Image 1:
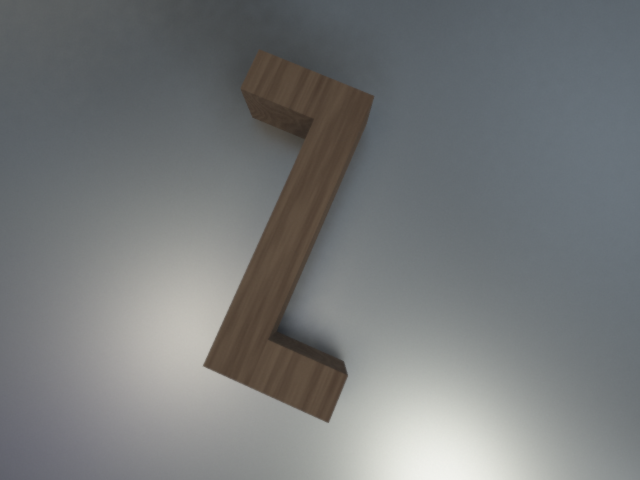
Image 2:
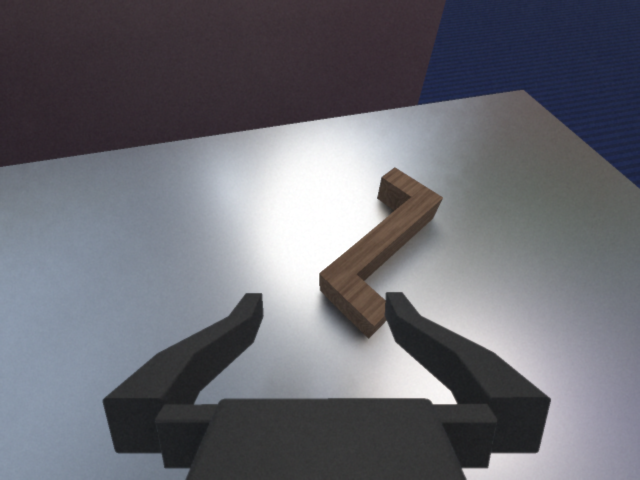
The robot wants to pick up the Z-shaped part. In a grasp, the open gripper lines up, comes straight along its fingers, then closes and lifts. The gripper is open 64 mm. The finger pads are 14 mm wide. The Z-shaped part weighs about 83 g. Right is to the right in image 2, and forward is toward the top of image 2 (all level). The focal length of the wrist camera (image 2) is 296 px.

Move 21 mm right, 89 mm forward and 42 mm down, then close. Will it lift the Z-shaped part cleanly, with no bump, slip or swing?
No.

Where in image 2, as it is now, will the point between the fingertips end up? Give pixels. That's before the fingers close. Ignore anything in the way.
(348, 221)

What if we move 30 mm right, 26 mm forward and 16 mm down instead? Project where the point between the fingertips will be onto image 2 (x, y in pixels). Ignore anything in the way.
(371, 274)

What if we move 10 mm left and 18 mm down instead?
(306, 317)
